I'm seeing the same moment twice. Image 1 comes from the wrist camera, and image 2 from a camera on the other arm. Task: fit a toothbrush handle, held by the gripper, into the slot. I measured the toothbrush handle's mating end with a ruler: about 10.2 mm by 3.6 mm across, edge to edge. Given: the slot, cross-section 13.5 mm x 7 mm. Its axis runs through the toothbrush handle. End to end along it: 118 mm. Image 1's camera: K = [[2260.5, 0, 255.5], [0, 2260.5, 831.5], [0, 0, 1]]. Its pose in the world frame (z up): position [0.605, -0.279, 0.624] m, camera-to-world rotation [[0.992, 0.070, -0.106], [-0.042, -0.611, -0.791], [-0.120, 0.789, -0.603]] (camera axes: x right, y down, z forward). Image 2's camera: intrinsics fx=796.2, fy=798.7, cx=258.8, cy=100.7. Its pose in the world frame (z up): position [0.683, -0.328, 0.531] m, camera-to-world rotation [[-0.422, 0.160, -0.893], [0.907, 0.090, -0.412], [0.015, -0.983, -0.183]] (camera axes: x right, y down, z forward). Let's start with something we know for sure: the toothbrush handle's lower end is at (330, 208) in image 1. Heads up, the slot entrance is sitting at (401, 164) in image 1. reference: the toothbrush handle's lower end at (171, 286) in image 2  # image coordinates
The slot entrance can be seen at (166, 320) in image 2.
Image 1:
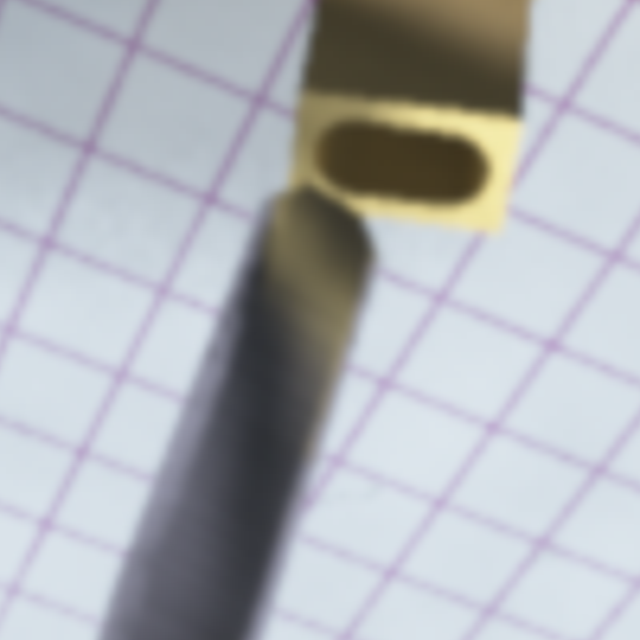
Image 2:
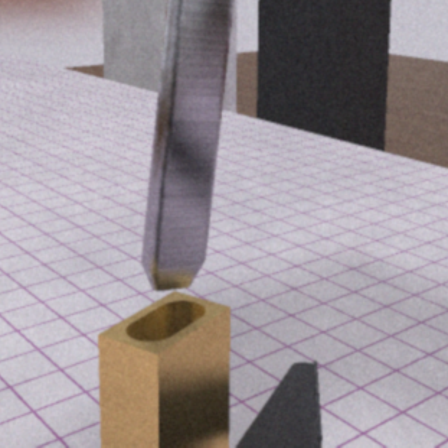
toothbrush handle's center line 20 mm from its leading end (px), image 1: (274, 368)
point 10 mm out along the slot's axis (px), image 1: (390, 248)
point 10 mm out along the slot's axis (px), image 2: (166, 251)
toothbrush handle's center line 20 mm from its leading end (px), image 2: (185, 151)
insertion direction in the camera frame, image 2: [-0.01, 0.98, 0.18]
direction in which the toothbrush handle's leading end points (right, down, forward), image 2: [-0.11, 0.99, 0.12]
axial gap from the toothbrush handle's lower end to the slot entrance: 2.4 mm
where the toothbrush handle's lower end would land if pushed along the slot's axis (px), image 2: (171, 302)
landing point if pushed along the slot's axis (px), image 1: (333, 188)
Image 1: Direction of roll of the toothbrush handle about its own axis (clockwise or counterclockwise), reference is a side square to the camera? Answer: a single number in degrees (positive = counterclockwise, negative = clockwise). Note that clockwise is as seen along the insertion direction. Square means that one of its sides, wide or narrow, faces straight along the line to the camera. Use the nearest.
-13
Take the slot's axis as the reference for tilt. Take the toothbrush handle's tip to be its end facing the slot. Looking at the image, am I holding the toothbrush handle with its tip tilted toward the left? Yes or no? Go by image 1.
No
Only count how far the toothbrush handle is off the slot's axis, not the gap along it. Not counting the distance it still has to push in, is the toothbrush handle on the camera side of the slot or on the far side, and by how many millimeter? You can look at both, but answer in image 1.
On the far side, 3.1 mm.
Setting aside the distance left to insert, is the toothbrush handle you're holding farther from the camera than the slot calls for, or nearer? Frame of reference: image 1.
Farther
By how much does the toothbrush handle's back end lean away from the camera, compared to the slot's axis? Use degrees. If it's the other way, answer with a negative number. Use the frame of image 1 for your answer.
-3
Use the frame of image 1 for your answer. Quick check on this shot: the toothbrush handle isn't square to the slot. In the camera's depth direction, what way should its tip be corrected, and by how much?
Toward the camera, 3°
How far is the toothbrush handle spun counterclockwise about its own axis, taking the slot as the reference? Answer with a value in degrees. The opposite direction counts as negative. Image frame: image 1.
-24
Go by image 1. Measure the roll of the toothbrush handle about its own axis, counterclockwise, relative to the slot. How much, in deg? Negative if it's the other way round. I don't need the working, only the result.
-24
